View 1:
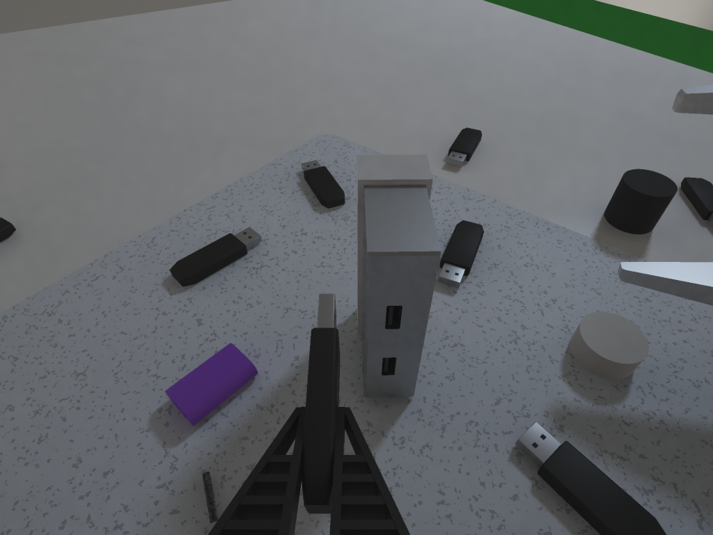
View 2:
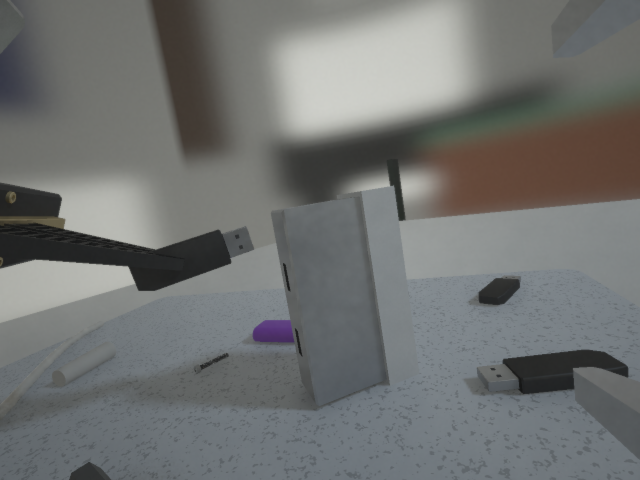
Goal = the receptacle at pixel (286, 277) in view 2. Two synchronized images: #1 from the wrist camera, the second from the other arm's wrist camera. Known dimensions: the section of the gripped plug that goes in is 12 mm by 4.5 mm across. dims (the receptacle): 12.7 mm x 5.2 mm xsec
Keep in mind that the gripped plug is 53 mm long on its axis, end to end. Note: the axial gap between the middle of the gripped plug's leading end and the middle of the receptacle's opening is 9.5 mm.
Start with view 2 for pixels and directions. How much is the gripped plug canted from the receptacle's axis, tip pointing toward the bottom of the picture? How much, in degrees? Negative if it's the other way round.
-8
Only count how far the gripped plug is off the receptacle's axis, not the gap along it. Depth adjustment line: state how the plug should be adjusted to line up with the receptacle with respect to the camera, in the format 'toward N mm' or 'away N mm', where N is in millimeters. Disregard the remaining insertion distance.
toward 18.0 mm
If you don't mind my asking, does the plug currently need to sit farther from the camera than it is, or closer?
closer
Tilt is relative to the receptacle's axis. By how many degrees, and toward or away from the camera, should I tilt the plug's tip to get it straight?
2 degrees, away from the camera.
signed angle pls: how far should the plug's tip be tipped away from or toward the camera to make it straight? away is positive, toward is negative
+2°
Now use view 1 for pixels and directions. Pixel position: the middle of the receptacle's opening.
(393, 317)
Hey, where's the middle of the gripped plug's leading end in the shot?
(328, 304)
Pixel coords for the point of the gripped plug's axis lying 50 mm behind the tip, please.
(319, 495)
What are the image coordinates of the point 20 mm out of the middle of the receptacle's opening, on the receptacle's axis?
(398, 369)
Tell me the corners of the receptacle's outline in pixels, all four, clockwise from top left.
(386, 305), (402, 305), (399, 329), (384, 329)
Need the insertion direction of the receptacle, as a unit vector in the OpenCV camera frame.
[-0.01, -0.71, 0.71]
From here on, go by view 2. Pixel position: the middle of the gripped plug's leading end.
(250, 237)
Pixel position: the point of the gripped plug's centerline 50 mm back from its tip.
(140, 275)
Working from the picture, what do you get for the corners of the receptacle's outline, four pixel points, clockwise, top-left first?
(282, 262), (285, 264), (290, 292), (287, 289)
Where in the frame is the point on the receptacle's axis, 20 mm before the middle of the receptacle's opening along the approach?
(241, 288)
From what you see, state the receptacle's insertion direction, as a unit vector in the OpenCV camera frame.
[0.92, -0.20, 0.34]
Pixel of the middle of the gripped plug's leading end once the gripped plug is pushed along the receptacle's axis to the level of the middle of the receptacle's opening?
(269, 234)
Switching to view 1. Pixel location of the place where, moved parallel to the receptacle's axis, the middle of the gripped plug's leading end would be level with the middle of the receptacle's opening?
(329, 280)
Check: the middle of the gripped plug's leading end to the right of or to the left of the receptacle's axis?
left
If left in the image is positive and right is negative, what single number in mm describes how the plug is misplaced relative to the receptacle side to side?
+20.4 mm
